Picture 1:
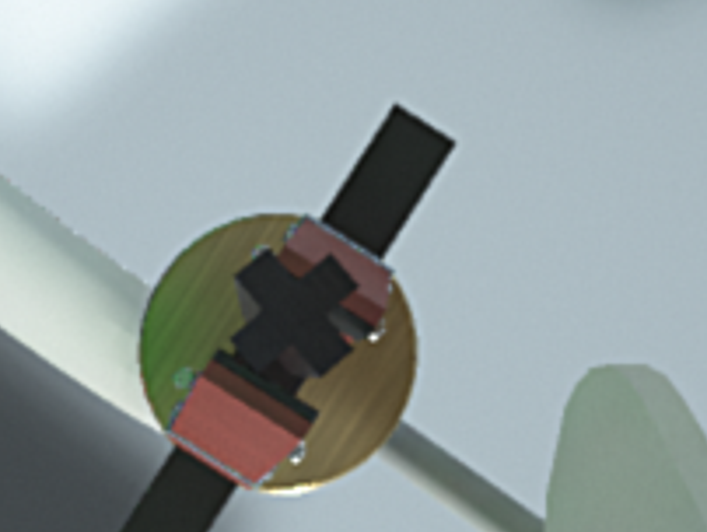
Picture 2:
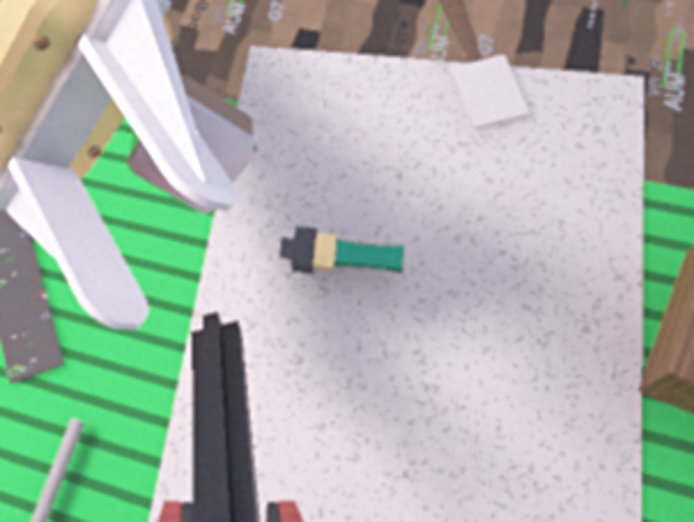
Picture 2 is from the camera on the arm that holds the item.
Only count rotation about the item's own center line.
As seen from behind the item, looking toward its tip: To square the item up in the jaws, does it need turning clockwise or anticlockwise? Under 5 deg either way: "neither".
Clockwise
